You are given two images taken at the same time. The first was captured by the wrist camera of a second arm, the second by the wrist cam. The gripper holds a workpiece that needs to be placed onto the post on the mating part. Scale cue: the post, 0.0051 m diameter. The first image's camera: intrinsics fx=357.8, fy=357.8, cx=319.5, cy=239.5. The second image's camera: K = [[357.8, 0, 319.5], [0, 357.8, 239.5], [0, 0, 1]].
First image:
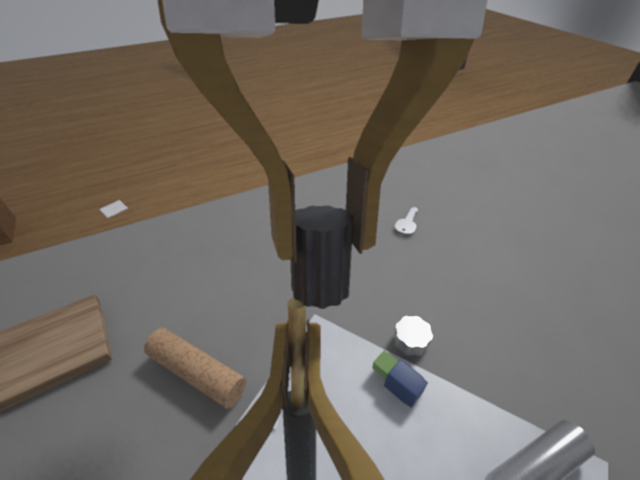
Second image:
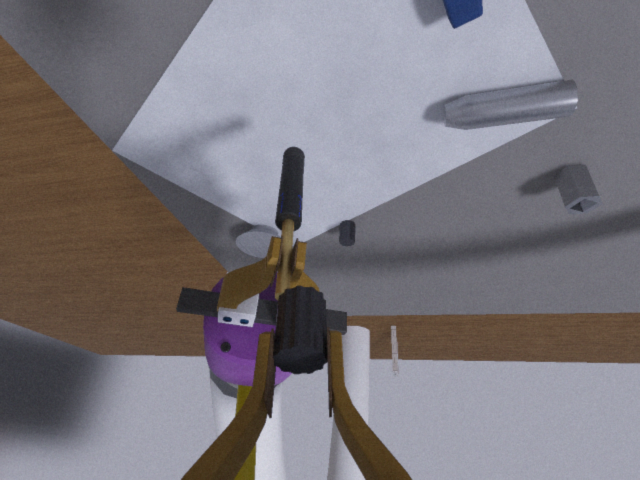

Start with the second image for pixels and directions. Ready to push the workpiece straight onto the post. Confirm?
No. Shift the workpiece 0.0070 m left and 0.0014 m away from the camera. Then slide it straight on.

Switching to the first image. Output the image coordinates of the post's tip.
(296, 302)

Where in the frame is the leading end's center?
(320, 290)

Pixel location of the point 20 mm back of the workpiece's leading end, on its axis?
(321, 226)

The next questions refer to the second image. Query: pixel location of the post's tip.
(282, 296)

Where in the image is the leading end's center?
(302, 301)

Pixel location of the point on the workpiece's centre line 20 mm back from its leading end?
(300, 353)

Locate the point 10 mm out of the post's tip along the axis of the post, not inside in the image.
(280, 320)

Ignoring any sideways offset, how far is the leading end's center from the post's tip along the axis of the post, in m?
0.0025 m

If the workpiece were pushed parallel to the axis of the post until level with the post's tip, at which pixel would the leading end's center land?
(302, 295)

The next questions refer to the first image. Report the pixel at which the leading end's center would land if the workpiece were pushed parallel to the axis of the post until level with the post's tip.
(320, 297)

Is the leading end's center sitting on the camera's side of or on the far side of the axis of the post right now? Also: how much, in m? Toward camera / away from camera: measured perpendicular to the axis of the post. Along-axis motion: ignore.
Far side, 0.0022 m

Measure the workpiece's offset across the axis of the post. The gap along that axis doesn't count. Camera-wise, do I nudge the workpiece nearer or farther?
nearer
